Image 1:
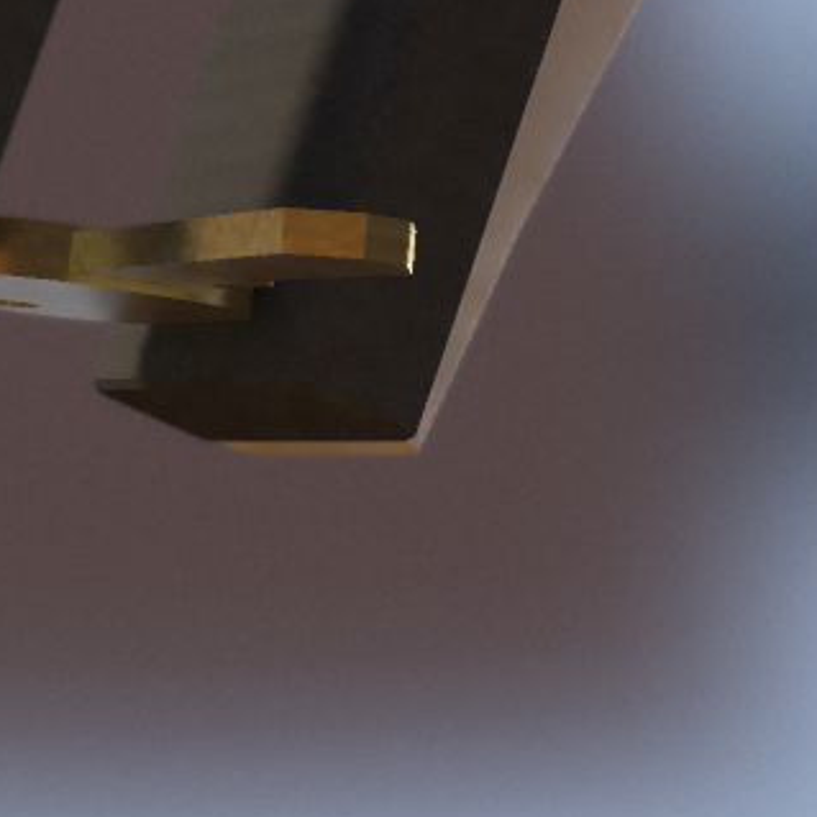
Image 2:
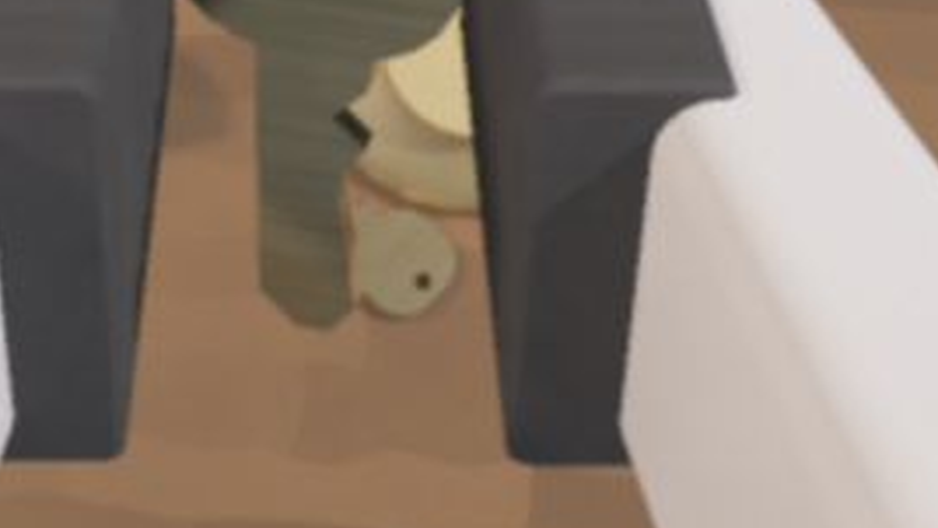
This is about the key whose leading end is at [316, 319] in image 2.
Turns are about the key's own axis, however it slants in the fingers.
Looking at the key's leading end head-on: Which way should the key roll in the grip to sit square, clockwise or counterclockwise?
clockwise
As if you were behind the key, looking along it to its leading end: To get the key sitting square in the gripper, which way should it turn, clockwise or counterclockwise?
counterclockwise
